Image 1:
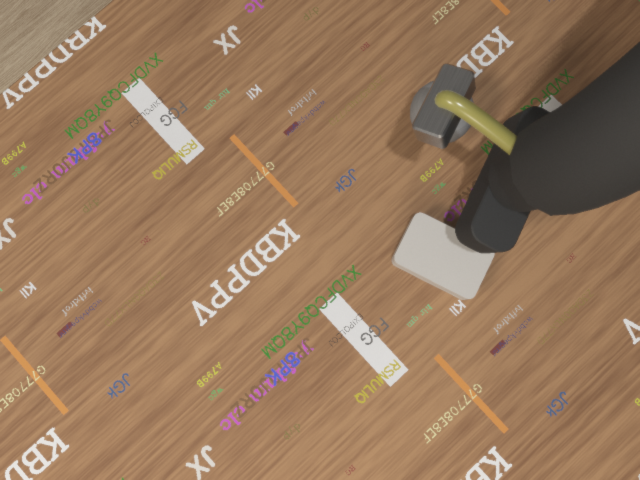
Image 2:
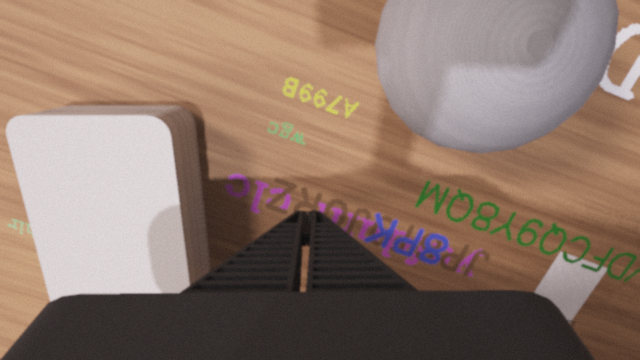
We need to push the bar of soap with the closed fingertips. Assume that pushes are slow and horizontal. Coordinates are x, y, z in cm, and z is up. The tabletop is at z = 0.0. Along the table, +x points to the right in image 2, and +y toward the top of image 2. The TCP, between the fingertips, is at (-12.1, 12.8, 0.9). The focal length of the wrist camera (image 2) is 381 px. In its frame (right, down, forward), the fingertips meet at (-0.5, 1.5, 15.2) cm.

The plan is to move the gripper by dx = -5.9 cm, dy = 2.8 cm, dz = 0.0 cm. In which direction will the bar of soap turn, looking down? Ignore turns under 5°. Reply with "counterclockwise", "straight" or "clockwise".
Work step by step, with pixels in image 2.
The push goes from (308, 216) to (151, 148).
In image 2, it goes mostly left.
The center of mass is at (124, 218). Projected to the push's height, it's at (129, 214).
The push's line passes above the center of mass.
Pushing left, above the center of mass, turns it counterclockwise.
Answer: counterclockwise
